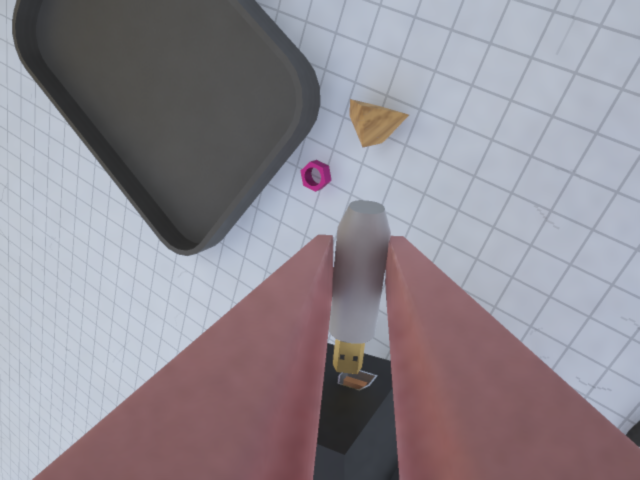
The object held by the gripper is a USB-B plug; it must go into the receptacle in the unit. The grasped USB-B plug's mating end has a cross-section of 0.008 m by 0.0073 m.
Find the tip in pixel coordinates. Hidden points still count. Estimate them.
(347, 364)
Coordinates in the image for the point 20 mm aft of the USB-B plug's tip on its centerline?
(354, 306)
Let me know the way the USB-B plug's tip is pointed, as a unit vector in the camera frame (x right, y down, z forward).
[-0.06, 0.87, 0.48]
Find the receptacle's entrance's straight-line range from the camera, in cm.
14.3 cm
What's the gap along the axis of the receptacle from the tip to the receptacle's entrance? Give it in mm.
4 mm
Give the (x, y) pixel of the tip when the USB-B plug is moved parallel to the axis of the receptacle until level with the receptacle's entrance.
(347, 375)
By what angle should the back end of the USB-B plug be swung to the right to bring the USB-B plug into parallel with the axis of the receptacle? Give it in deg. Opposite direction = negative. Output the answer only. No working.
-5
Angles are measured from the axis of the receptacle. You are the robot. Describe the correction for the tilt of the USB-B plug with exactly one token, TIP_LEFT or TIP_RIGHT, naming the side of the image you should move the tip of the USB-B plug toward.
TIP_RIGHT
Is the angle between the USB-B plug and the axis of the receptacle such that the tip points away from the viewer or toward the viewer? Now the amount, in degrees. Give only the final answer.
10° away
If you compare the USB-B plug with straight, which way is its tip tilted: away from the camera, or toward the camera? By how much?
Away from the camera, 10 degrees
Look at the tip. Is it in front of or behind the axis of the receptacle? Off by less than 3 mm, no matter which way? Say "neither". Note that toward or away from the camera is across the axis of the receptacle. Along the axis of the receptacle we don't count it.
neither
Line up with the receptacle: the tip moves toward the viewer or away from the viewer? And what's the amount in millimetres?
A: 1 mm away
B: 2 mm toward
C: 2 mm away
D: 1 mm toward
B
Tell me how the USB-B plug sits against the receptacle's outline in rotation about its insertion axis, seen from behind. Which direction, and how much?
Counterclockwise, 25 degrees
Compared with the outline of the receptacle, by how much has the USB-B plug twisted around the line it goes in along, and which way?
Anticlockwise, 25°.
